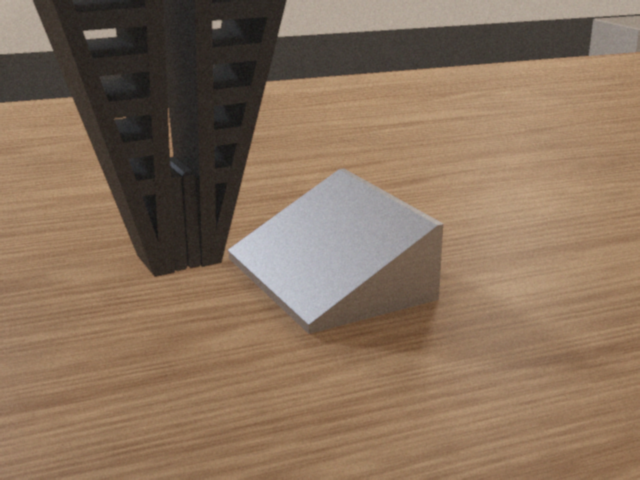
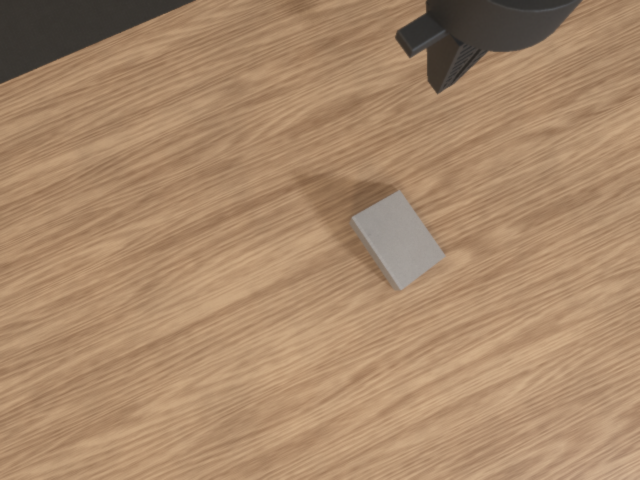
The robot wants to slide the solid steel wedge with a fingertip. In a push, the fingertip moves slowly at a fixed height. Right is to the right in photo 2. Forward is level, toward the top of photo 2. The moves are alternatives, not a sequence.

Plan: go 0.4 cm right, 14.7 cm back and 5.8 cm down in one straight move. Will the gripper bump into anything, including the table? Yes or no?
Yes

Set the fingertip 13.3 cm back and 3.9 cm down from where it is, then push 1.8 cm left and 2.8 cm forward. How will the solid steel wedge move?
It slides along with almost no turn.

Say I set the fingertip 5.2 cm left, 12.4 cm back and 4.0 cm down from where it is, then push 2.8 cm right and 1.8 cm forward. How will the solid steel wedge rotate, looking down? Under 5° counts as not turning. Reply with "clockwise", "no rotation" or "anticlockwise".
anticlockwise

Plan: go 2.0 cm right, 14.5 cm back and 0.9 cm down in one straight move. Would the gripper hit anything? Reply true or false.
false

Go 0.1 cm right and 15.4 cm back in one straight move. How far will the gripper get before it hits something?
All the way

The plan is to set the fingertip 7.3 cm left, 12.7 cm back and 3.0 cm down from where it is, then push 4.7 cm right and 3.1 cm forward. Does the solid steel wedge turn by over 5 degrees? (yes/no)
no

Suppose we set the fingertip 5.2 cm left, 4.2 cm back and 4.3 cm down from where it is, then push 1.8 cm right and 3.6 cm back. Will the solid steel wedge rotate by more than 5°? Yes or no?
No

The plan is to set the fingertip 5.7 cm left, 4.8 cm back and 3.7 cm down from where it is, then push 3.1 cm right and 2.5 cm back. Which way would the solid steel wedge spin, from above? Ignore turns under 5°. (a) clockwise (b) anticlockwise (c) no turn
a

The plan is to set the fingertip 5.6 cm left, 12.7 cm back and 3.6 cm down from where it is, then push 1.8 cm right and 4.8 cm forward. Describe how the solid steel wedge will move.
It slides, and turns clockwise by about 30° (seen from above).

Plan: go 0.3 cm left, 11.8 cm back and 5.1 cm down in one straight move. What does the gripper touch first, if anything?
The solid steel wedge

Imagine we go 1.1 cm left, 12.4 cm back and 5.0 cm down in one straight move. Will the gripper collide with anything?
Yes.

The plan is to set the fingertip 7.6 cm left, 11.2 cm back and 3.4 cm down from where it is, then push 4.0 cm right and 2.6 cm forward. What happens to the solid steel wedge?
It slides, and turns clockwise by about 30° (seen from above).

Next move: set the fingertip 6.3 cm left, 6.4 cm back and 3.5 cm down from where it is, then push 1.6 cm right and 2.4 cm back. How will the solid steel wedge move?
It slides, and turns counterclockwise by about 10° (seen from above).
